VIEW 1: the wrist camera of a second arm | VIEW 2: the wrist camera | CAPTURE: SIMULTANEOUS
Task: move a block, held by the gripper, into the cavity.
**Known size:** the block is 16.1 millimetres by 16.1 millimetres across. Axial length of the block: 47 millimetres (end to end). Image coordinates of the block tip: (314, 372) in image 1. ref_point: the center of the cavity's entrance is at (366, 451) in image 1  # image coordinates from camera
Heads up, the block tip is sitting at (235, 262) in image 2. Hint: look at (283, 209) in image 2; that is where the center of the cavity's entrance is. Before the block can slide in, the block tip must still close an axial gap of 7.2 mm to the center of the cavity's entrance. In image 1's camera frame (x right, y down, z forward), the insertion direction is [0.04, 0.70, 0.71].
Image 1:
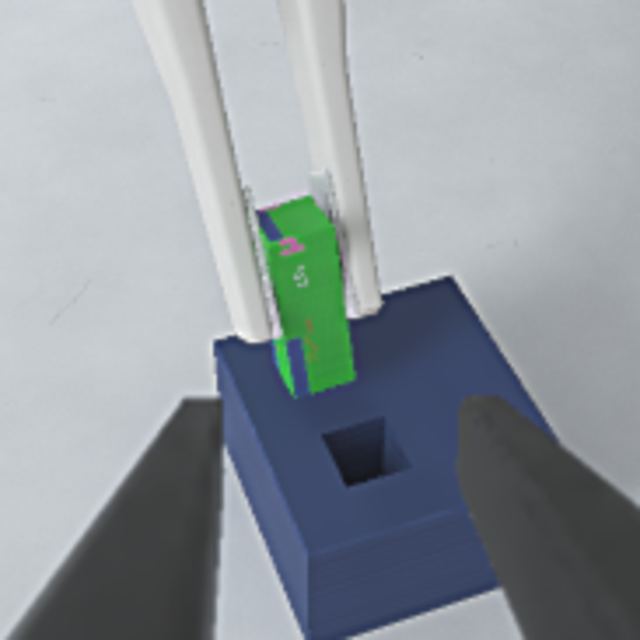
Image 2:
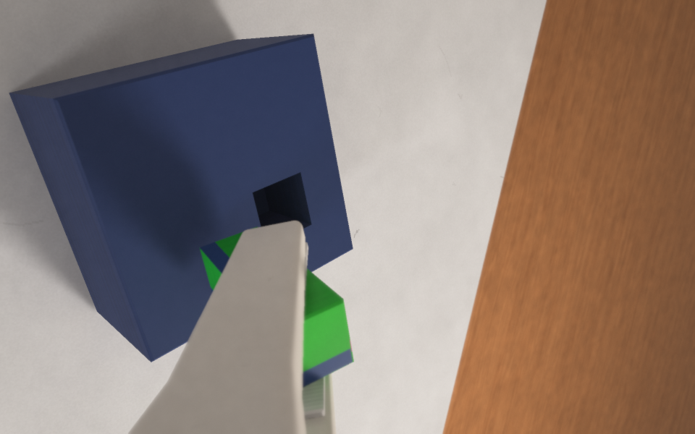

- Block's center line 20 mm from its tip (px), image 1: (304, 310)
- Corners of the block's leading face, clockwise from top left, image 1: (277, 365), (332, 347), (352, 380), (296, 398)
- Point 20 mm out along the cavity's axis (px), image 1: (368, 399)
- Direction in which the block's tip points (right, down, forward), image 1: [0.14, 0.80, 0.58]
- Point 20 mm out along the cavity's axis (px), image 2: (325, 222)
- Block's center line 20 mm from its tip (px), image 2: (264, 293)
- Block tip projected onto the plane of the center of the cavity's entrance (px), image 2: (221, 256)
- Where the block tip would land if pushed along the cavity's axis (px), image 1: (314, 390)

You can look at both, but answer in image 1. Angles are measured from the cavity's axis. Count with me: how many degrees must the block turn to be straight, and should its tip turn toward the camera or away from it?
10 degrees, away from the camera.

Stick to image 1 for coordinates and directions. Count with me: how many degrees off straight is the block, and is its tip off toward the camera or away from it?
10 degrees, toward the camera.

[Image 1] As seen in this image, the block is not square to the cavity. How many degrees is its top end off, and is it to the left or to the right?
7 degrees, to the left

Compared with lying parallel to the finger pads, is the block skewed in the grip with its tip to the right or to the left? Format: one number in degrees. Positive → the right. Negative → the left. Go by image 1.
5

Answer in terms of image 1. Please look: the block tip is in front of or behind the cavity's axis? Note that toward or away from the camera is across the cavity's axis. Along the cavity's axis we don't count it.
Behind

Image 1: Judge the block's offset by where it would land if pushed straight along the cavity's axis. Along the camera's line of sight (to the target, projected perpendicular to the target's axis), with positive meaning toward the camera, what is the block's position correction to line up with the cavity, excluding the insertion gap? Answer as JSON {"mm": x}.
{"mm": 19.3}

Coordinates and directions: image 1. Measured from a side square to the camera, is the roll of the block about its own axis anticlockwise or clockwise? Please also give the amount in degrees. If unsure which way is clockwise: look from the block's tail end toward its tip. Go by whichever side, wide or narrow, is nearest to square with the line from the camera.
14 deg anticlockwise

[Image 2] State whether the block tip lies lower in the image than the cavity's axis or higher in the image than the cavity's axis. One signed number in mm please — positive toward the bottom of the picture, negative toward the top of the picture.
18.9

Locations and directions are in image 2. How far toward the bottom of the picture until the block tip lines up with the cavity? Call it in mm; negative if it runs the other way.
-18.9
